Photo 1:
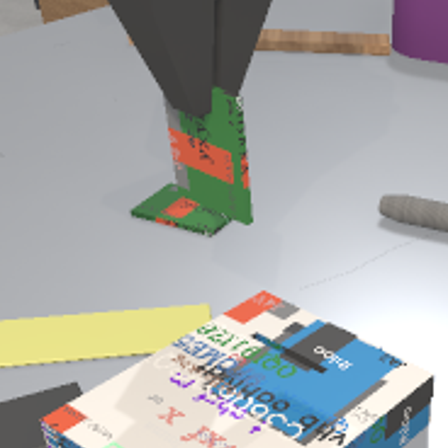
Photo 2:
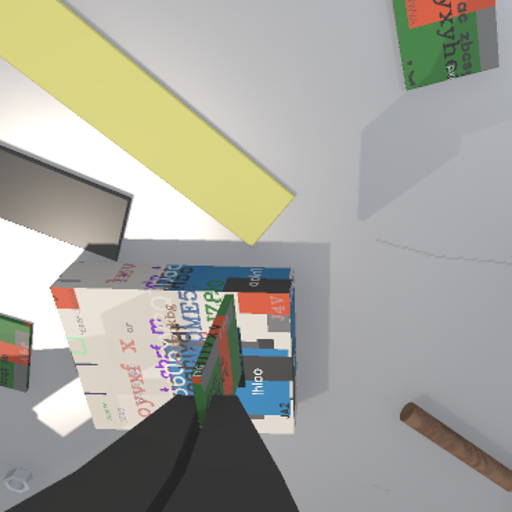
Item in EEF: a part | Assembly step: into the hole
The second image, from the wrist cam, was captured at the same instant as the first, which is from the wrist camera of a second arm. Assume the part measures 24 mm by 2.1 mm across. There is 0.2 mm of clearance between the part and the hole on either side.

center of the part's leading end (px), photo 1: [215, 208]
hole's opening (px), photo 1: [288, 352]
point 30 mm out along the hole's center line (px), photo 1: [284, 248]
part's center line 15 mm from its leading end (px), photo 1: [208, 152]
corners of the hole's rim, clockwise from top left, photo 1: [249, 336], [256, 332], [328, 369], [321, 374]
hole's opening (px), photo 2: [239, 358]
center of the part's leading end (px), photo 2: [234, 334]
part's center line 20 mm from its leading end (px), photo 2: [216, 384]
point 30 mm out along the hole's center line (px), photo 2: [221, 421]
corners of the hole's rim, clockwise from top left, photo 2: [231, 326], [239, 327], [245, 387], [238, 387]
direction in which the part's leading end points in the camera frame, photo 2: [0.05, -0.59, 0.81]
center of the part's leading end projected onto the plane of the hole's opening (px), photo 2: [250, 281]
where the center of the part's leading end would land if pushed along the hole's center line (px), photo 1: [223, 302]

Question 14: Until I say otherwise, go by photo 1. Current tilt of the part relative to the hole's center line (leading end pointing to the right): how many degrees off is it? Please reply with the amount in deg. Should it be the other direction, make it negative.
+1.3

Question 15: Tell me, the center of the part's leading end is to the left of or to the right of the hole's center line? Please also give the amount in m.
0.0156 m left

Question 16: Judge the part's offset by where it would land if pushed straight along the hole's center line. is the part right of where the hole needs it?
no

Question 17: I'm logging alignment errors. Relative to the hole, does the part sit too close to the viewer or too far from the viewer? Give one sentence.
It sits too far from the viewer.
